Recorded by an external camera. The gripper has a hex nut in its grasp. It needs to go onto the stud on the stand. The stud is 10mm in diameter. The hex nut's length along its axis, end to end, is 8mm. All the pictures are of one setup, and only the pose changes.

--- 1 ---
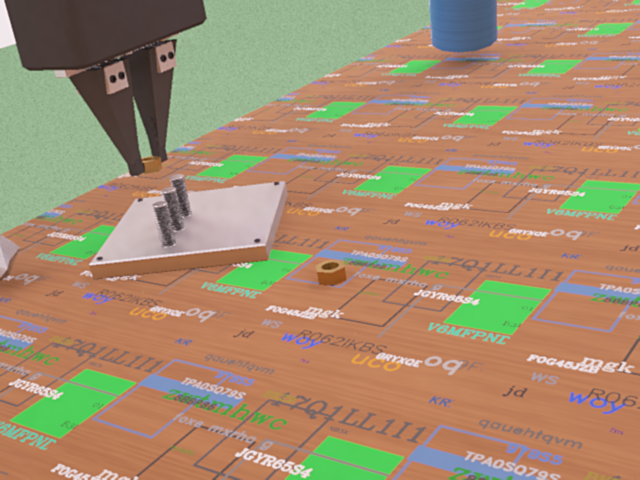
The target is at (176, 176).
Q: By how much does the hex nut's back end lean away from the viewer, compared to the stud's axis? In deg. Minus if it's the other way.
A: 4

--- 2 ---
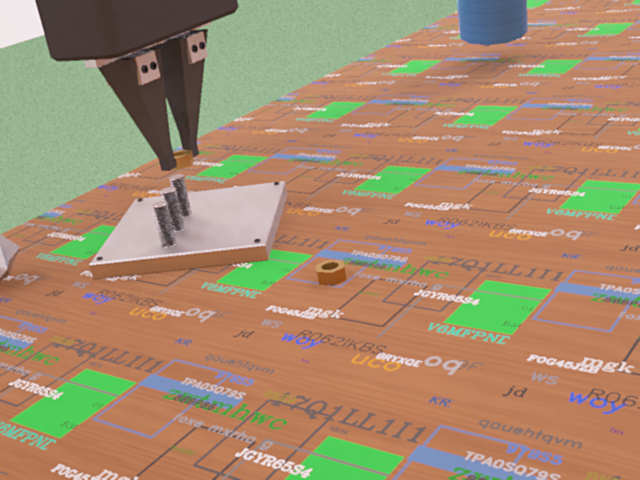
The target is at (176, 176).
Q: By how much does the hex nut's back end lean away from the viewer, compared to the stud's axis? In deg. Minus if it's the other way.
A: 0

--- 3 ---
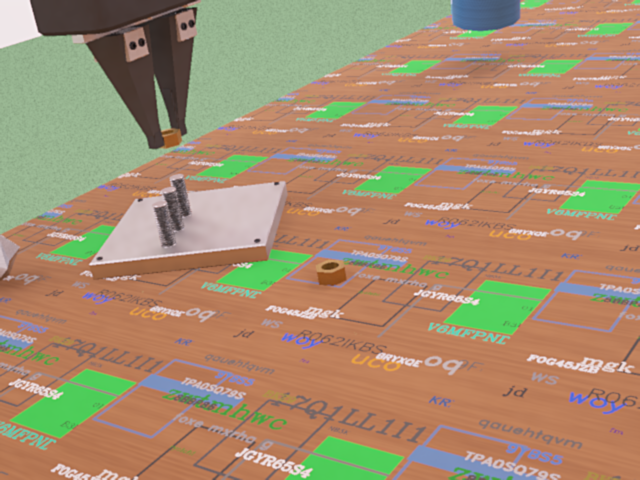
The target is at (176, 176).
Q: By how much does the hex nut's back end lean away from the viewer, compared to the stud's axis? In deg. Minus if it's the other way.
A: 0

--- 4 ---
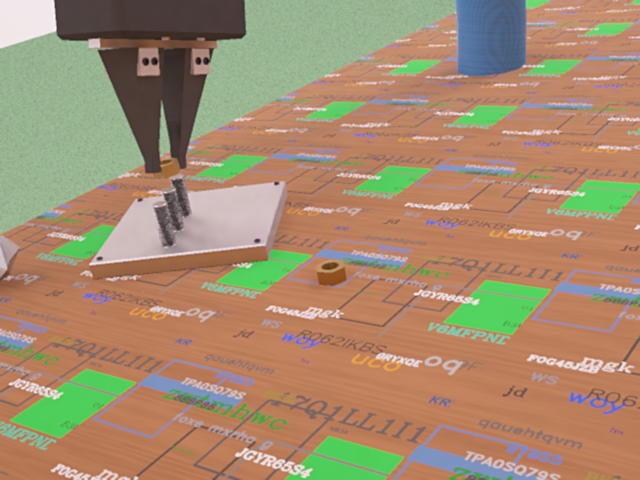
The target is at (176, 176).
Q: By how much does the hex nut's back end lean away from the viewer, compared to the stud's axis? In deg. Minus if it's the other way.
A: -1
